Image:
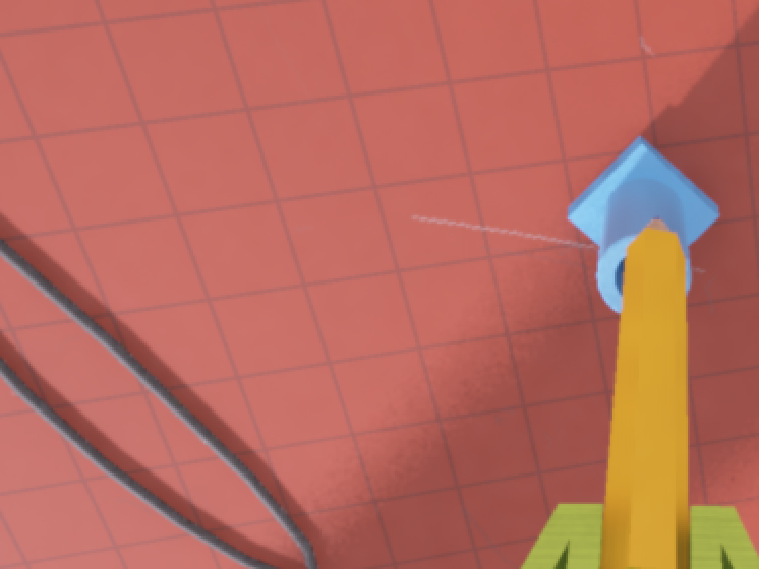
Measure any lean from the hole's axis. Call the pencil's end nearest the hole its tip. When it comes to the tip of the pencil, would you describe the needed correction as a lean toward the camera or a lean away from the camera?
Away
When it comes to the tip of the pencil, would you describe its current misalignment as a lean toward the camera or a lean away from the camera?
Toward
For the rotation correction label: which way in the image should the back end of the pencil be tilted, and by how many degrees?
Right, 2°
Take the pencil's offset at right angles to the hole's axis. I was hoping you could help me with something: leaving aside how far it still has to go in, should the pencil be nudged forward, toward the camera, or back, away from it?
back
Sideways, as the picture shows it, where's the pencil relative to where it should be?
Too far right
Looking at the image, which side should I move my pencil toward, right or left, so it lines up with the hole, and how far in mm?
Left, 2.3 mm
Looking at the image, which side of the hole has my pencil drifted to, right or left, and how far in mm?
Right, 2.3 mm
